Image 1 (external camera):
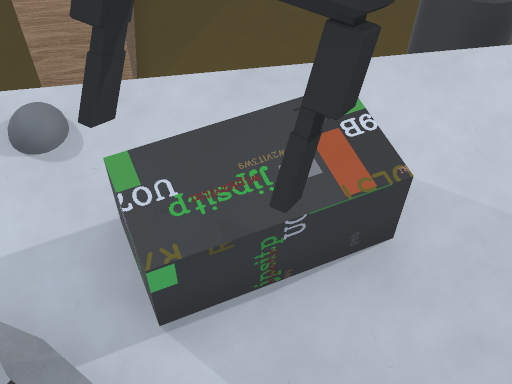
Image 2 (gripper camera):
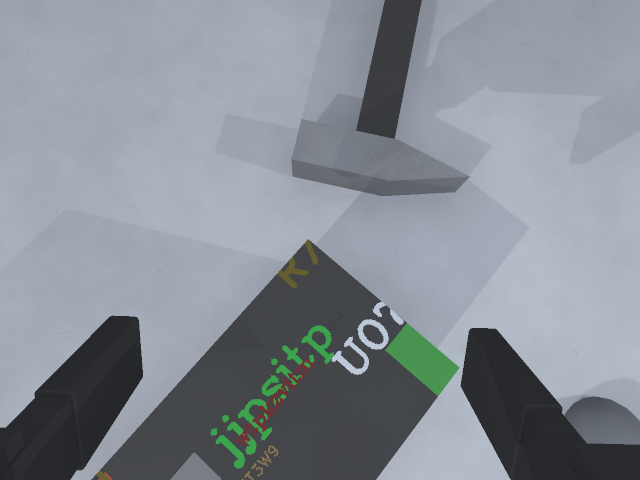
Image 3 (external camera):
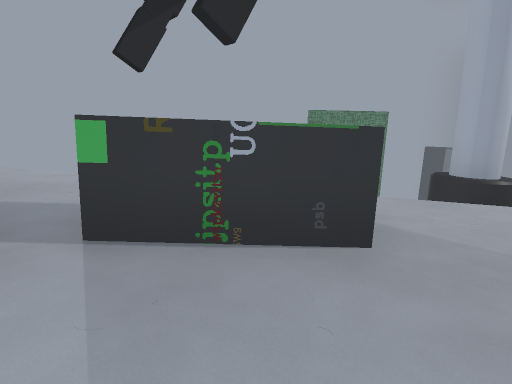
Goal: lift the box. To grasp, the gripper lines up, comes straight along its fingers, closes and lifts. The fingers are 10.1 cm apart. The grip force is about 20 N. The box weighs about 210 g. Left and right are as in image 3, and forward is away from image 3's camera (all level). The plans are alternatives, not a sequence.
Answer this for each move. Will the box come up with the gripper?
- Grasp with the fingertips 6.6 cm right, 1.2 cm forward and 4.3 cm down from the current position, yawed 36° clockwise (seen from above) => Yes.
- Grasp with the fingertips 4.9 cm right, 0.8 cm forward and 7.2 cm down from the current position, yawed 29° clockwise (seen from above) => Yes.
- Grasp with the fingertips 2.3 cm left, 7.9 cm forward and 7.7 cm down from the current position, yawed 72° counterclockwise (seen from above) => No.
